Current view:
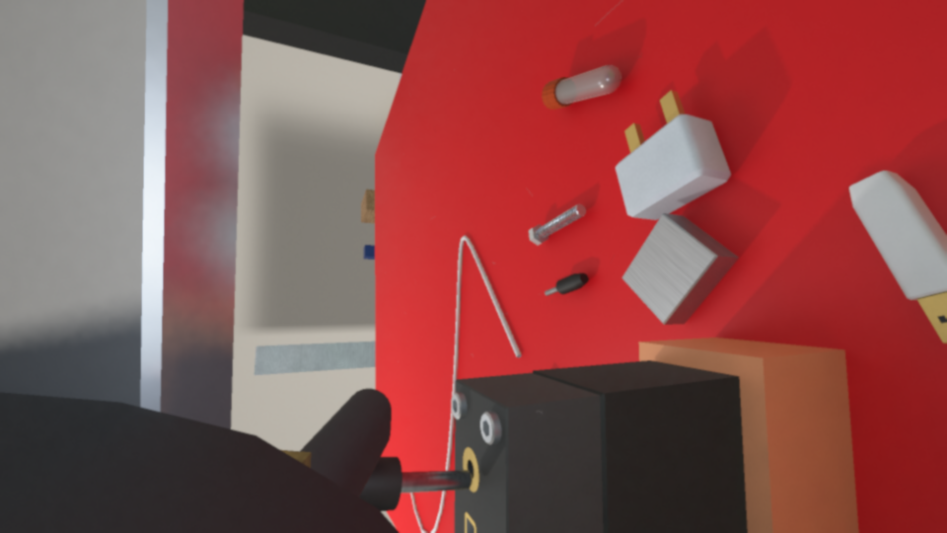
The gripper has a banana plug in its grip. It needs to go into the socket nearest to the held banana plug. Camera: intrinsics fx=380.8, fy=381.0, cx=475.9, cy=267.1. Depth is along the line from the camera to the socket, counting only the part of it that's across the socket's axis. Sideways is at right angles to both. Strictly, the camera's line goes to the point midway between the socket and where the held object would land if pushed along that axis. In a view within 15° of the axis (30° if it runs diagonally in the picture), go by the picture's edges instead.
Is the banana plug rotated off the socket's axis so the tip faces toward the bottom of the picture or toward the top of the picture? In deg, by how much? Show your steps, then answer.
Tip at (469, 479)
20 mm back along its center line: (385, 483)
If it were straight, that would be at (382, 497)
The difference has a component of 13.8 px toward the top of the picture
At about 5.43 px/mm, that's 13.8 / 5.43 = 2.5 mm
Its rear end leans asin(2.5 / 20) = 7° that way, so its tip points toward the bottom of the picture
Answer: down, 7 deg
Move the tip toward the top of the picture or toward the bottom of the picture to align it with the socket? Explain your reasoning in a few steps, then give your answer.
Tip at (469, 479), socket at (470, 469)
Gap along the axis ≈ 1.9 mm
Pushed straight in, it lands at (477, 478)
Its miss has a component of 9.9 px toward the bottom of the picture
Scale that way ≈ 4.74 px/mm
Offset = 9.9 / 4.74 = 2.1 mm
Answer: up
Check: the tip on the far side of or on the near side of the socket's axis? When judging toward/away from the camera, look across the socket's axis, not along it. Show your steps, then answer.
Tip at (469, 479), socket at (470, 469)
Gap along the axis ≈ 1.9 mm
Pushed straight in, it lands at (477, 478)
Its miss has a component of 5.1 px to the near side
Scale that way ≈ 1.55 px/mm
Offset = 5.1 / 1.55 = 3.3 mm
Answer: near side
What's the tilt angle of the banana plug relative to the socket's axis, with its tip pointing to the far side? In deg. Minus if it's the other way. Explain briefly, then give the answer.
Tip at (469, 479)
20 mm back along its center line: (385, 483)
If it were straight, that would be at (382, 497)
The difference has a component of 2.1 px to the near side
At about 0.87 px/mm, that's 2.1 / 0.87 = 2.4 mm
Its rear end leans asin(2.4 / 20) = 7° that way, so its tip points to the far side
Answer: +7
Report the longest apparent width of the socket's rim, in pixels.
20 px
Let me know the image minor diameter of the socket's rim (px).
6 px
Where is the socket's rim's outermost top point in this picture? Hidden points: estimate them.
(469, 459)
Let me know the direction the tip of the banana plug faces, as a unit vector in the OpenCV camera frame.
[0.88, 0.21, 0.44]
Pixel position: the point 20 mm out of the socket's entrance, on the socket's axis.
(388, 485)
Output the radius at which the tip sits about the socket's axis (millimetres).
3.9 mm
